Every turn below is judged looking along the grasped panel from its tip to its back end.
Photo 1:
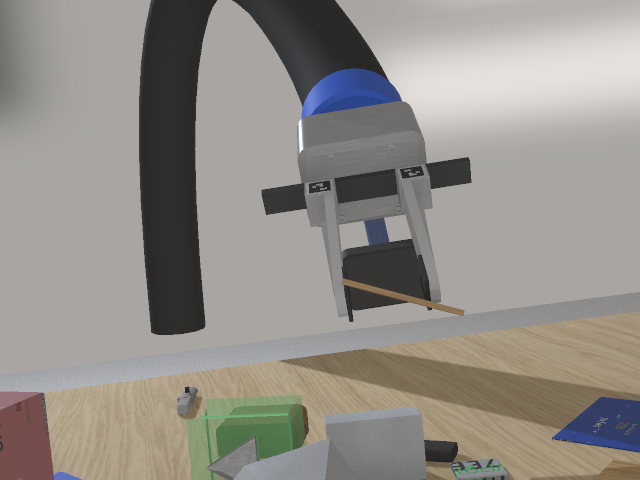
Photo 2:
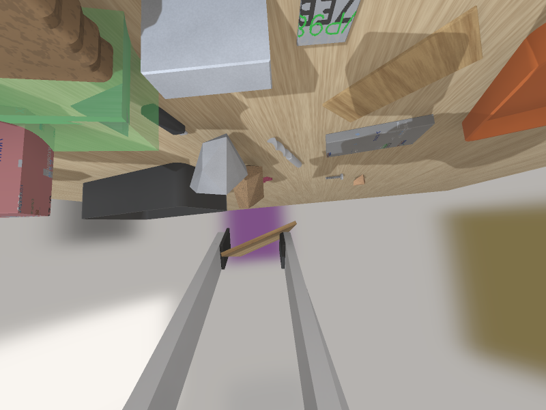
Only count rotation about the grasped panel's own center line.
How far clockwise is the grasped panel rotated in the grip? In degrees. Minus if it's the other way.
23

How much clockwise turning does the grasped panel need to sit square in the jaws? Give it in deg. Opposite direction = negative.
-23
